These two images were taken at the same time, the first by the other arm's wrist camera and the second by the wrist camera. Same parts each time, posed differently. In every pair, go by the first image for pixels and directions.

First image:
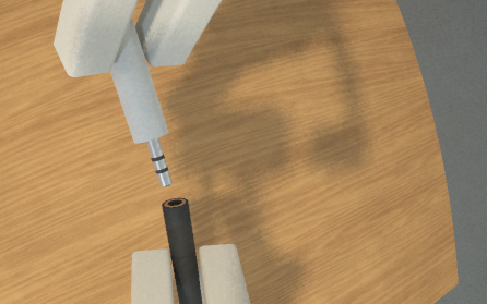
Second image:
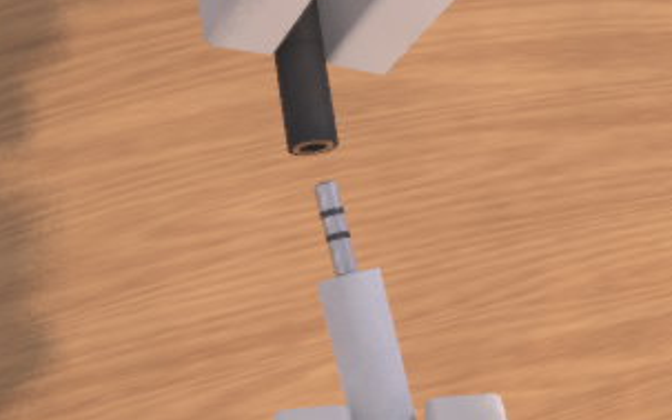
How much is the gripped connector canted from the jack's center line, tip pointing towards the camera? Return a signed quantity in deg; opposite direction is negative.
+2

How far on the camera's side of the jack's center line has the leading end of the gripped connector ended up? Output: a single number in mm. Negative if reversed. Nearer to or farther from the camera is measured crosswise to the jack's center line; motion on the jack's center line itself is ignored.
-1
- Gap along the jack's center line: 5 mm

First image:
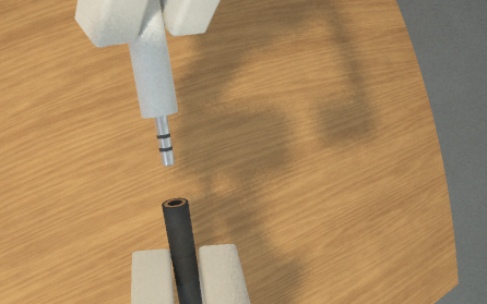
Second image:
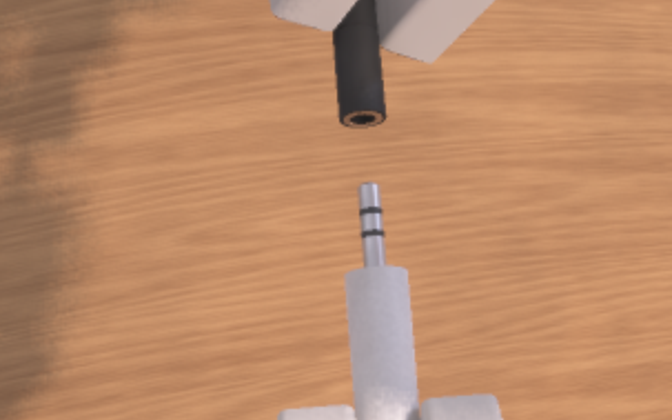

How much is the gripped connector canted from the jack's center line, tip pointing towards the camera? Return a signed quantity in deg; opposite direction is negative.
0

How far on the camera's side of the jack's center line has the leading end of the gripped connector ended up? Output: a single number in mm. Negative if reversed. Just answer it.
0
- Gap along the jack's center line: 11 mm

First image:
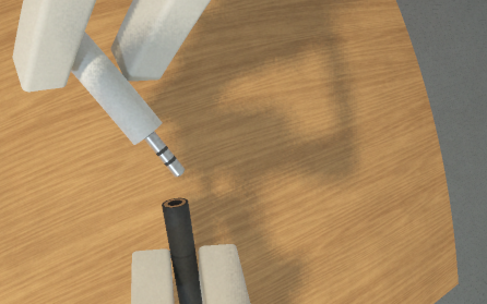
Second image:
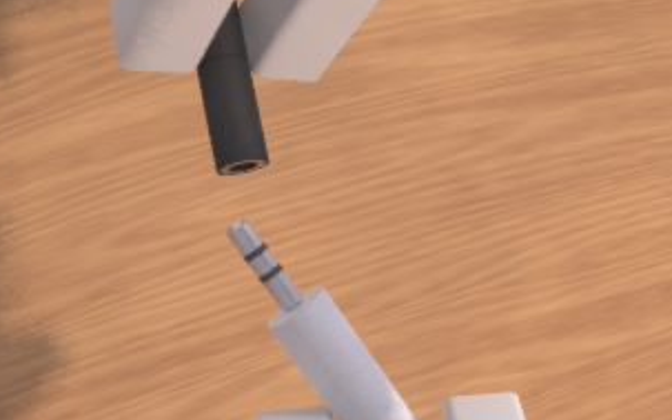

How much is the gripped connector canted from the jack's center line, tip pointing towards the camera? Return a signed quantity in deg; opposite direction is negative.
+3

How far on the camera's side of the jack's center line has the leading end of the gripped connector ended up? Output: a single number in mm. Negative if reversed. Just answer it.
0
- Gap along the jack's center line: 8 mm
